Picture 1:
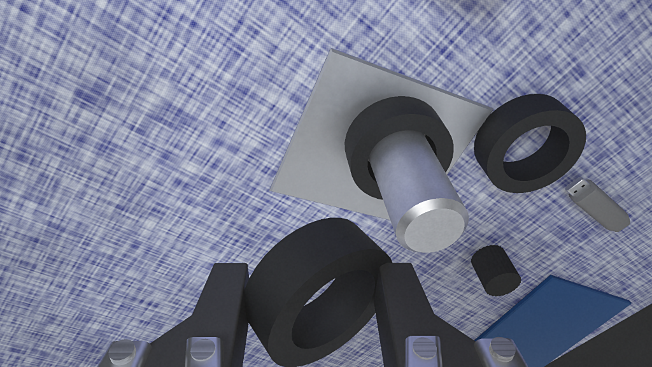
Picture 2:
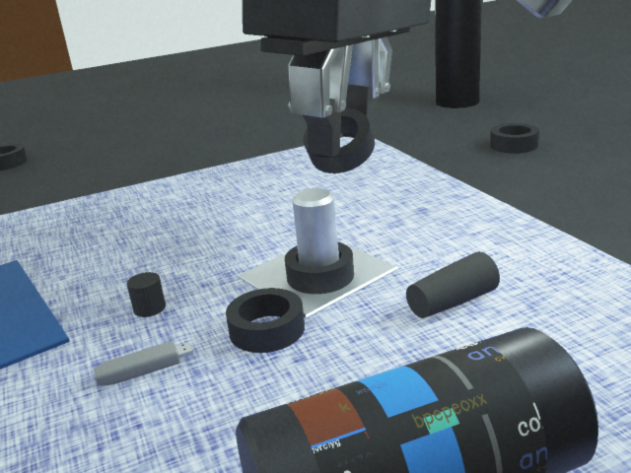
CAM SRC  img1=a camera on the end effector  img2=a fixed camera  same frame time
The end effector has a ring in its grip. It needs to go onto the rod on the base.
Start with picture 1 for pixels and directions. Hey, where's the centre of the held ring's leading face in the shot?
[306, 275]
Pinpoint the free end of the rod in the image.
[434, 231]
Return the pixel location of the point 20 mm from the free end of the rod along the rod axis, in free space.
[460, 287]
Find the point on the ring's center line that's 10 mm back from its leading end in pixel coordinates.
[328, 302]
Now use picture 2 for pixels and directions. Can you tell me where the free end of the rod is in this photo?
[312, 194]
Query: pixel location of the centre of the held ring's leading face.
[342, 148]
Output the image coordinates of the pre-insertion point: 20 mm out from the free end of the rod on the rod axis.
[309, 157]
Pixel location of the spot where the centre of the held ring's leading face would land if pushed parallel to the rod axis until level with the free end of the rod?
[343, 168]
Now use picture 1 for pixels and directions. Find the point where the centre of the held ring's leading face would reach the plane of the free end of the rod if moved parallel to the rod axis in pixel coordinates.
[302, 243]
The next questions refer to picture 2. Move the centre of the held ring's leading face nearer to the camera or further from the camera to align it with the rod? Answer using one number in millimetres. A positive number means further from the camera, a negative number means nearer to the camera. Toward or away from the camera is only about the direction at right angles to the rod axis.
-33
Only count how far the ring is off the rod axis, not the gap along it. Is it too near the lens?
No
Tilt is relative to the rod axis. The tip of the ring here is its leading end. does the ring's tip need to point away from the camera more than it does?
no
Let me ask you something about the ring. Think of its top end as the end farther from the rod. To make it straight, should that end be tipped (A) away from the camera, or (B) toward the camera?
A
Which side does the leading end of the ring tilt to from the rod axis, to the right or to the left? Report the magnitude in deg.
right, 13°
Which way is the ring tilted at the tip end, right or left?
Right
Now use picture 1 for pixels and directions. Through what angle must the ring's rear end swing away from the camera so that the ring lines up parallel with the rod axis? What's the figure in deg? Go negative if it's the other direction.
-8
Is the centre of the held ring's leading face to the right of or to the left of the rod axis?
left
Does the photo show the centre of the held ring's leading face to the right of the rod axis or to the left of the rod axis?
left
